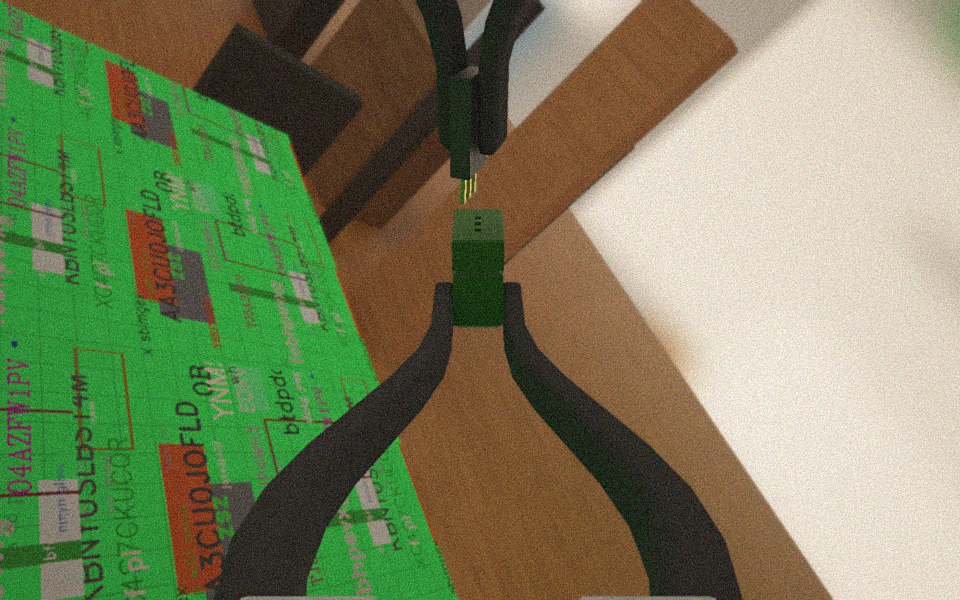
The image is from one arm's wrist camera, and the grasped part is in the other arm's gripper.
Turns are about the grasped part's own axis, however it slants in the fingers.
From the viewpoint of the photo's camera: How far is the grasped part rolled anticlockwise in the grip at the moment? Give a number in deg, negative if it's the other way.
0
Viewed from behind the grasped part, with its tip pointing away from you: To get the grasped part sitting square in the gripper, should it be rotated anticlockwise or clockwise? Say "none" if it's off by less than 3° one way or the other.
none
